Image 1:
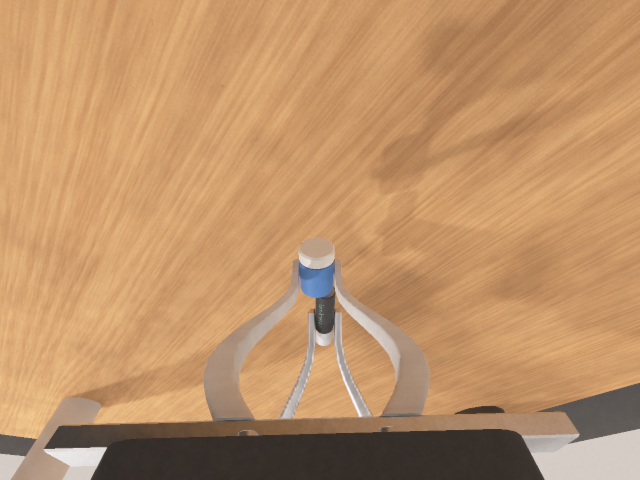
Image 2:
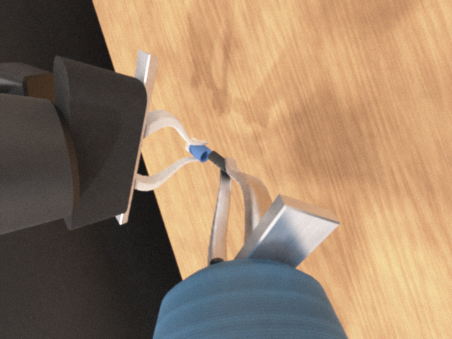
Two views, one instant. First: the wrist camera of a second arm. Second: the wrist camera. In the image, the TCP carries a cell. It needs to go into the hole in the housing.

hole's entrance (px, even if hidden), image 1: x=316, y=285
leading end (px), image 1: x=325, y=290
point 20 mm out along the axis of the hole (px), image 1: x=317, y=311
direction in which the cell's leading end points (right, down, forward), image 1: [0.02, -0.77, -0.64]
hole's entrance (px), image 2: x=205, y=156
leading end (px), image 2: x=211, y=154
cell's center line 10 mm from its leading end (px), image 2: x=218, y=160
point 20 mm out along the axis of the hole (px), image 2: x=219, y=166
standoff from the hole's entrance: 5.0 mm
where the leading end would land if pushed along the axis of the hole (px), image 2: x=208, y=152
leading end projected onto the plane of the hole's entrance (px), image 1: x=325, y=283
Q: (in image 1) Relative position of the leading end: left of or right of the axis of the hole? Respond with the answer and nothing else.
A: right
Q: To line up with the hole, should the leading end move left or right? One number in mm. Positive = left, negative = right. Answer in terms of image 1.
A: +4.3
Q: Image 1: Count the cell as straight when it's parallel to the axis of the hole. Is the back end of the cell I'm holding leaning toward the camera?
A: No.
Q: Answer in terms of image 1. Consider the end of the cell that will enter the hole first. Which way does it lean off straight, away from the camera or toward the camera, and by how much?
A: Toward the camera, 2°
